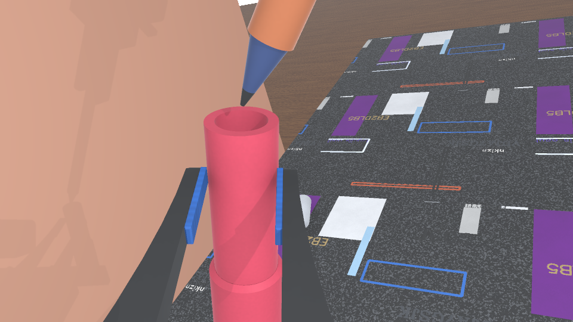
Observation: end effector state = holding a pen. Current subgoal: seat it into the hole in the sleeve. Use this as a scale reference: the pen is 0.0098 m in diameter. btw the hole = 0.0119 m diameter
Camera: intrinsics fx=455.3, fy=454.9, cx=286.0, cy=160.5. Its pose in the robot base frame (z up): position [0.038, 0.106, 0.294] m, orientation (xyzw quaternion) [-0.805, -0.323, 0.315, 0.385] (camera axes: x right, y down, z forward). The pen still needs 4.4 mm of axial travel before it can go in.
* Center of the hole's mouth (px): [241, 120]
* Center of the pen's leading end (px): [242, 105]
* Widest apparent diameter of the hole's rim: 54 px
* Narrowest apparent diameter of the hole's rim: 21 px
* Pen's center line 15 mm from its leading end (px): [269, 41]
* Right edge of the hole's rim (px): [268, 119]
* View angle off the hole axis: 67°
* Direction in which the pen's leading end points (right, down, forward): [-0.40, 0.77, 0.49]
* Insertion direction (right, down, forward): [-0.02, 0.88, 0.48]
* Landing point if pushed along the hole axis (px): [242, 124]
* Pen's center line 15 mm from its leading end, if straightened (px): [239, 33]
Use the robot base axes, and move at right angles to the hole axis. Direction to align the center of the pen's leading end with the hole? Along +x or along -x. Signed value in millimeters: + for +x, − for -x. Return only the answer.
-2.0
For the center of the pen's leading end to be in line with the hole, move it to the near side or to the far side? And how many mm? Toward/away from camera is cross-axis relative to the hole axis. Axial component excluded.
Far side, 2.1 mm
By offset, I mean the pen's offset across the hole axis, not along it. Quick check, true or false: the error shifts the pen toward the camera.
True
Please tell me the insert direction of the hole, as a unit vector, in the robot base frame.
[-0.13, -0.25, -0.96]
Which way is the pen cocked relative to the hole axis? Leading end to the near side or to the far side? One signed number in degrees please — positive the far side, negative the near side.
6
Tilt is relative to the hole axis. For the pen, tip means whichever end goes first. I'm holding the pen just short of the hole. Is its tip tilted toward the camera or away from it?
Away from the camera.
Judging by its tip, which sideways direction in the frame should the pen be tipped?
Right
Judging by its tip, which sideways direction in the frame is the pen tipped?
Left
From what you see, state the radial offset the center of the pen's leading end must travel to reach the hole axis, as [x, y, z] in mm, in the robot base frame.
[-2.0, 0.9, 0.0]
